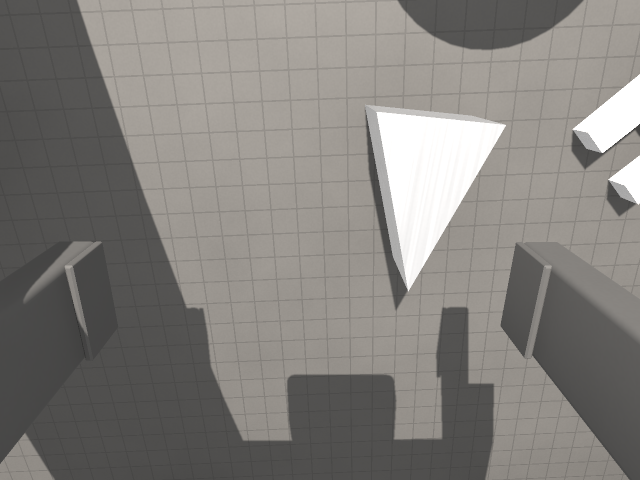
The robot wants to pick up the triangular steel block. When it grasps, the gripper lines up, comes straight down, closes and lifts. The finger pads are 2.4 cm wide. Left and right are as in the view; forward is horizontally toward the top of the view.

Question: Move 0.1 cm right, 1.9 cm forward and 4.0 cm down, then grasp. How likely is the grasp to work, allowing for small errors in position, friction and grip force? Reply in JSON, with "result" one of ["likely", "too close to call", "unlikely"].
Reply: {"result": "unlikely"}

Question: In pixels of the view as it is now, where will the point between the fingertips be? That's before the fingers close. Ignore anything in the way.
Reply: (313, 173)

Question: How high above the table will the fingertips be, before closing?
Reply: 2.5 cm
